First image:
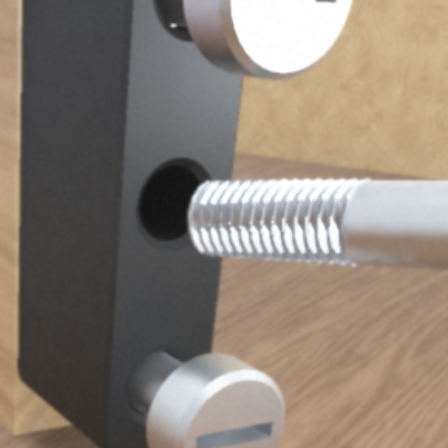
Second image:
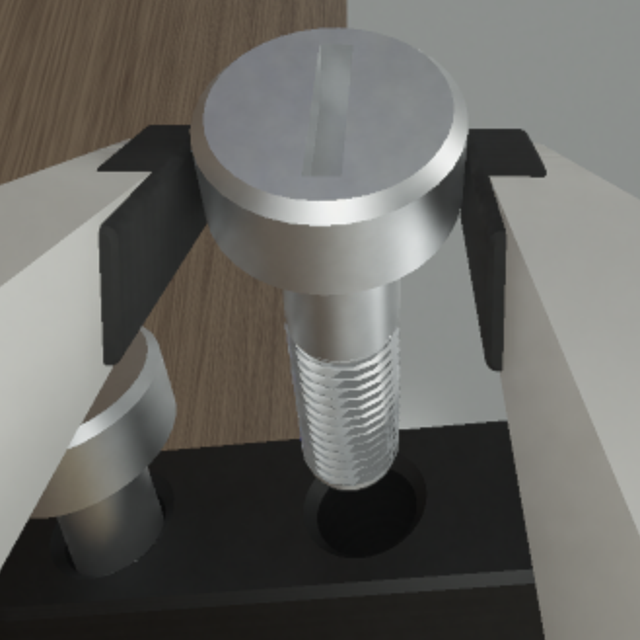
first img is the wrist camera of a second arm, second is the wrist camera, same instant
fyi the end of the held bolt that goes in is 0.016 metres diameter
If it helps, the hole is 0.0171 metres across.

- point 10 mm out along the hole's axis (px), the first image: [200, 215]
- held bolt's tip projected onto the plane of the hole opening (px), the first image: [176, 206]
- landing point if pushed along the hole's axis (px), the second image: [363, 501]
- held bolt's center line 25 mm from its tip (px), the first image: [310, 221]
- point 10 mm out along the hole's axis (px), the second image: [355, 454]
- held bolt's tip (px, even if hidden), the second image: [350, 443]
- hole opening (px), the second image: [364, 500]
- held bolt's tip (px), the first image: [208, 218]
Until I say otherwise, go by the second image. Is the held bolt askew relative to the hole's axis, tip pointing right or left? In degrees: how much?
4° left
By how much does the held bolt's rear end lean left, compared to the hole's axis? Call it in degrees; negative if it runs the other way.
-4
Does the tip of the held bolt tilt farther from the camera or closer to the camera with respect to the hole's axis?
farther
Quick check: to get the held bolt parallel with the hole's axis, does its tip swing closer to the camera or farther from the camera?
closer
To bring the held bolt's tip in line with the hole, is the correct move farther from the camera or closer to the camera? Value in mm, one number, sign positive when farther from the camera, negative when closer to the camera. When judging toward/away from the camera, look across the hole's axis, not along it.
0
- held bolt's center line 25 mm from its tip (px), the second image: [345, 358]
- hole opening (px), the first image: [176, 205]
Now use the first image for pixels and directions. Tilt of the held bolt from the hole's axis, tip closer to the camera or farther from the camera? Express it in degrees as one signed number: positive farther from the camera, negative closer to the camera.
-14
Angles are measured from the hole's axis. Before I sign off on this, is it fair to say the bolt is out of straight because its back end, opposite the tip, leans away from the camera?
Yes
